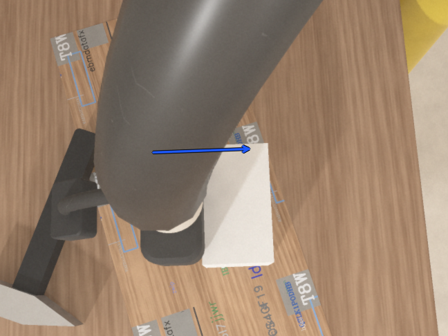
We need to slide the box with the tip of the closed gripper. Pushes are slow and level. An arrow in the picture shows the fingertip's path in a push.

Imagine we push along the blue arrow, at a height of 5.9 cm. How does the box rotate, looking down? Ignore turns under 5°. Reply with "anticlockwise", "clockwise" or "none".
clockwise
